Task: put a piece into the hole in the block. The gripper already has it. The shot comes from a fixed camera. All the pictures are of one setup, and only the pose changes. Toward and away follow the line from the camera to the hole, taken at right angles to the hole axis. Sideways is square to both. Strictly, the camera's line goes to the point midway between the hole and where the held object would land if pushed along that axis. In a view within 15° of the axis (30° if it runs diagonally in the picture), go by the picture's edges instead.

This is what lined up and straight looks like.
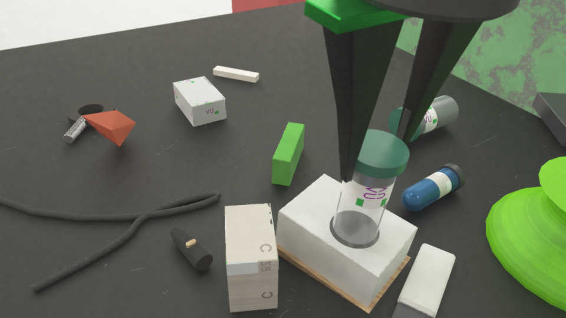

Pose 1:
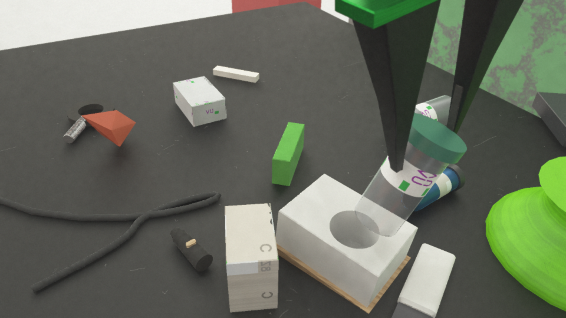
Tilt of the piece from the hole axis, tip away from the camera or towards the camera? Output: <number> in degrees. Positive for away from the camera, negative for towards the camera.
-12

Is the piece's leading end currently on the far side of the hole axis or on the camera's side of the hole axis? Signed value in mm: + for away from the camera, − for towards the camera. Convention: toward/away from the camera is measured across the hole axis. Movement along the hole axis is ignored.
-6.0

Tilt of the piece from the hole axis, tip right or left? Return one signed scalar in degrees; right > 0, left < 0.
-15
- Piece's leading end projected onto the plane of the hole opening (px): (368, 240)

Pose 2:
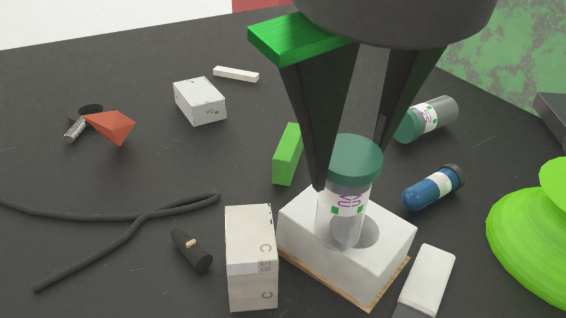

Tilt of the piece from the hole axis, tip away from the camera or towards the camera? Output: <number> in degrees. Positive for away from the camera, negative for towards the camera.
3

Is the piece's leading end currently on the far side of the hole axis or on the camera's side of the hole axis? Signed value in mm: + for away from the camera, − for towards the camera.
-11.5

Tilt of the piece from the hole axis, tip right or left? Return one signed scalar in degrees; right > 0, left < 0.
3
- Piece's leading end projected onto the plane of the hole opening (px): (335, 237)

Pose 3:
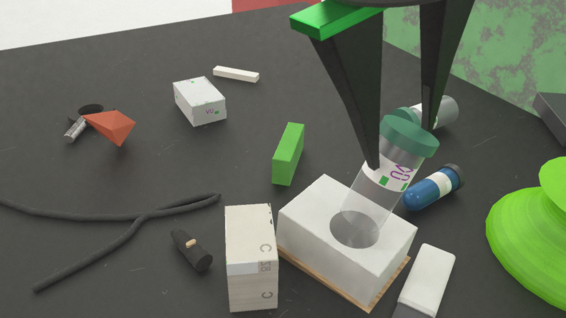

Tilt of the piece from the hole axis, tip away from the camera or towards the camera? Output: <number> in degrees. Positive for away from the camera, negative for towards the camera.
-17

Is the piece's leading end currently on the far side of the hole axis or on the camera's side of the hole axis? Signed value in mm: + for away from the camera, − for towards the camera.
1.7

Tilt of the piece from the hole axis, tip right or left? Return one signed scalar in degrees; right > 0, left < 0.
-12
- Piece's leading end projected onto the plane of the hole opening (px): (357, 227)

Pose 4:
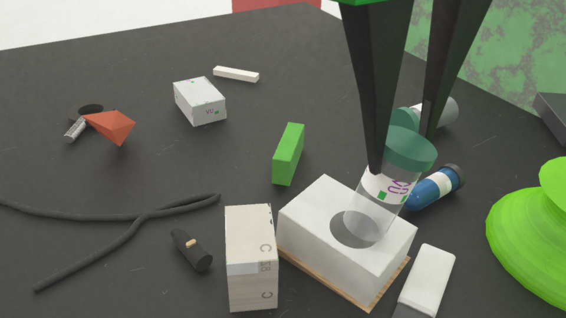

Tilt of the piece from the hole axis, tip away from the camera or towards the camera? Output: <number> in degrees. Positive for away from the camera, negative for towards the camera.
-8

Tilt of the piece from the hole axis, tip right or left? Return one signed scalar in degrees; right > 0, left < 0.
-8
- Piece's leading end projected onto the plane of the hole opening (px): (362, 230)

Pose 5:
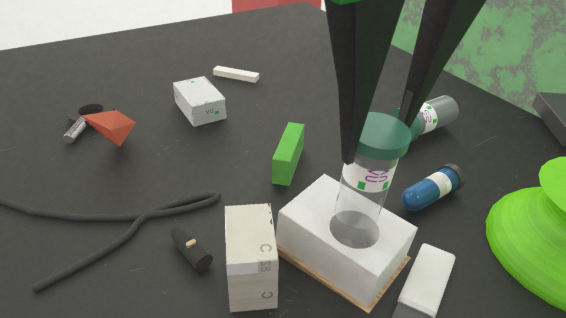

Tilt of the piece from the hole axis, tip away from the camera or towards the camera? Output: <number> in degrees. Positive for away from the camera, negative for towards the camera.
0

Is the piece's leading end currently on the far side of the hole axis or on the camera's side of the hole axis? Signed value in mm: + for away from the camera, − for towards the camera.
3.8

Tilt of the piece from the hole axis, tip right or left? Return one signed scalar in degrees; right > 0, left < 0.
0
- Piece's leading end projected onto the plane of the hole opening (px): (353, 223)

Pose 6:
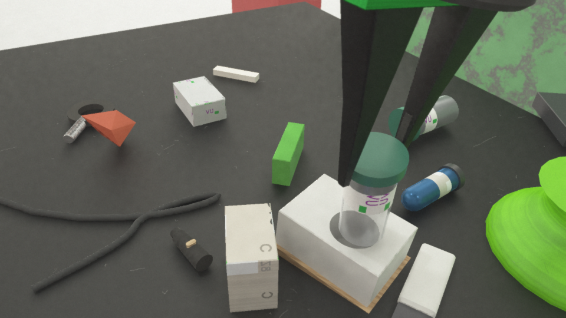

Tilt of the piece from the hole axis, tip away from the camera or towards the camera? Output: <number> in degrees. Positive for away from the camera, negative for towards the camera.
7

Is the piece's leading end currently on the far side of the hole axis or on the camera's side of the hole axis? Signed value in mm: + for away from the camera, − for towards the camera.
-2.6

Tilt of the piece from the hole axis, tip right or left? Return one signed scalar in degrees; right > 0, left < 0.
4
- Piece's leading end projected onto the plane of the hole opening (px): (359, 233)

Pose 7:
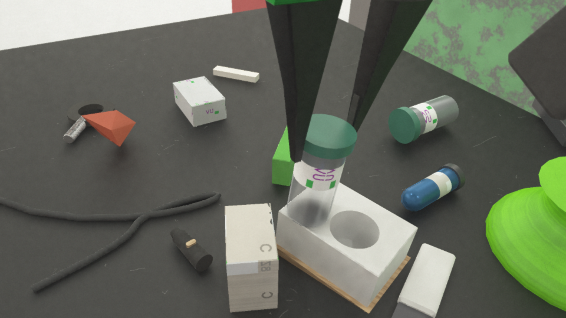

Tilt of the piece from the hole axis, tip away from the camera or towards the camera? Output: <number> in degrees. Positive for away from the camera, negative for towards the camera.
-2

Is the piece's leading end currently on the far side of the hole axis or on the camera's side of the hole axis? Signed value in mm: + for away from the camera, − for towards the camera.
3.5

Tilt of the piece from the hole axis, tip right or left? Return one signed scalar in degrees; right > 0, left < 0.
-2
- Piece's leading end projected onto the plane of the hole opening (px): (307, 213)
